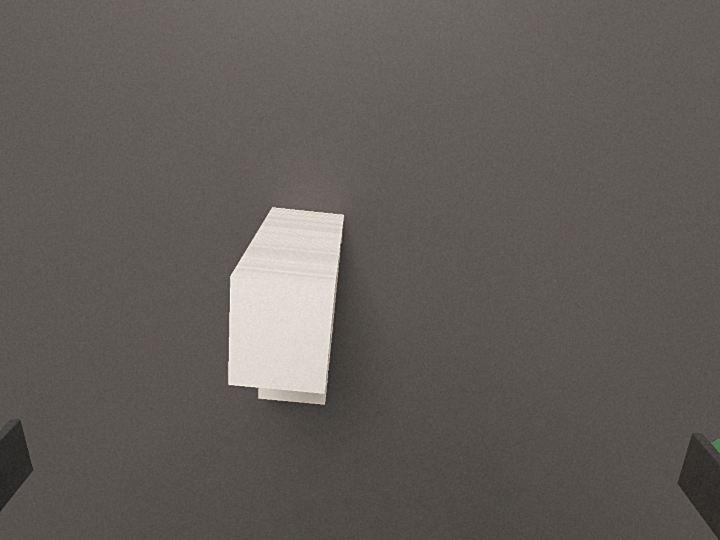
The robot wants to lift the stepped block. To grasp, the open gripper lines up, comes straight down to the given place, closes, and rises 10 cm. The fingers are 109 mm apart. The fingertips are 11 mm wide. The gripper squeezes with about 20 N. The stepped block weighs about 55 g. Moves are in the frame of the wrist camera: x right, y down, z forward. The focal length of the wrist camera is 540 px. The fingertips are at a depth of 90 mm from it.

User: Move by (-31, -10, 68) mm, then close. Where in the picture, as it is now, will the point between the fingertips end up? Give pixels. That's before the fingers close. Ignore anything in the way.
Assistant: (251, 339)

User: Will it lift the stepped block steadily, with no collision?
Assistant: Yes

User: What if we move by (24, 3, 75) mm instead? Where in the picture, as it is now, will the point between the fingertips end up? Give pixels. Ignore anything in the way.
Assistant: (437, 377)

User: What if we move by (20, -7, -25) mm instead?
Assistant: (518, 461)
